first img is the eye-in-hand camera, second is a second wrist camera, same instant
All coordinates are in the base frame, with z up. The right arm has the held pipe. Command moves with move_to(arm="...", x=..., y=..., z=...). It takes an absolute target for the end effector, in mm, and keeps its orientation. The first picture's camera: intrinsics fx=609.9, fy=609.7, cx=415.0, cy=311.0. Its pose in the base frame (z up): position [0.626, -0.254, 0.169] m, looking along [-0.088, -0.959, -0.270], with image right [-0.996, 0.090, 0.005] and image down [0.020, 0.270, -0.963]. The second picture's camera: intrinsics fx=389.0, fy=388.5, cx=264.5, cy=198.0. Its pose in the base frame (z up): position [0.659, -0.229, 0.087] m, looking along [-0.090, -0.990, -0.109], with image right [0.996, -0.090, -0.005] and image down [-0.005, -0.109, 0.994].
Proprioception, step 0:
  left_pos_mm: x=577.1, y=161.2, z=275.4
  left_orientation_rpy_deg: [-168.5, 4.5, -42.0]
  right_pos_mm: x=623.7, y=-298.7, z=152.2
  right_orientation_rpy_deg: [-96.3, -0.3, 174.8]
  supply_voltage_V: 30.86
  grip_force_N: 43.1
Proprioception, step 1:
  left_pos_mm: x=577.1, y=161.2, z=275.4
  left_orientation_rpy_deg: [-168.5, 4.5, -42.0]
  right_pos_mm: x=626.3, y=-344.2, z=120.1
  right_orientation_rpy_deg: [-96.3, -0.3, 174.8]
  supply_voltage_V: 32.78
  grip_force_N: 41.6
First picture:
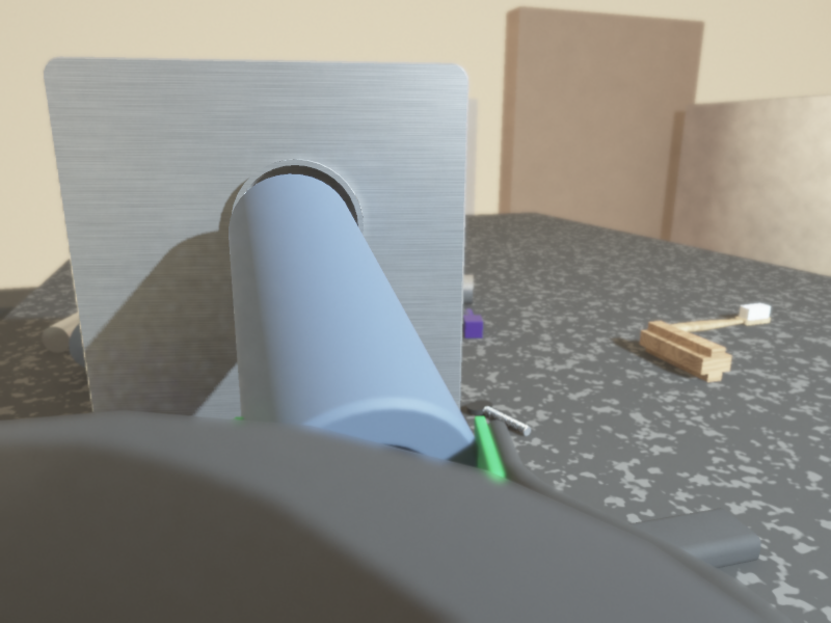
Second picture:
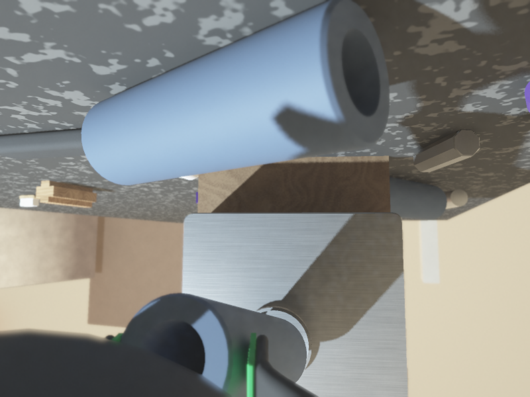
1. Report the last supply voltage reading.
32.78 V
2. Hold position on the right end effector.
move_to(arm="right", x=626.3, y=-344.2, z=120.1)
